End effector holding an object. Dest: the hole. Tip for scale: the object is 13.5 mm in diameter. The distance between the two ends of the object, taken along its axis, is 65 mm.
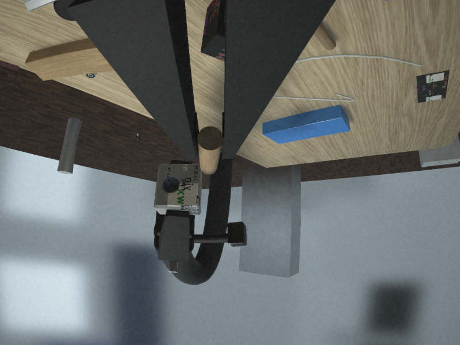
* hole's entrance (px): [170, 184]
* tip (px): [208, 166]
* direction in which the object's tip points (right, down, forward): [-0.09, 0.19, 0.98]
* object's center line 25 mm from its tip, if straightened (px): [206, 148]
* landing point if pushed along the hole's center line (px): [208, 167]
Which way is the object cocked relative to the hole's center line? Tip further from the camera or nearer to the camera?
further
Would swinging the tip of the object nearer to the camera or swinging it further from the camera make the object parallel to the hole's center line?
nearer
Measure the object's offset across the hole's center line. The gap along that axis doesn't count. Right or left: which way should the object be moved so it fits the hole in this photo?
left
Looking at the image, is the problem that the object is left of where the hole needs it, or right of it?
It's right of it.
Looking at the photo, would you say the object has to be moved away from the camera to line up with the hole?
No
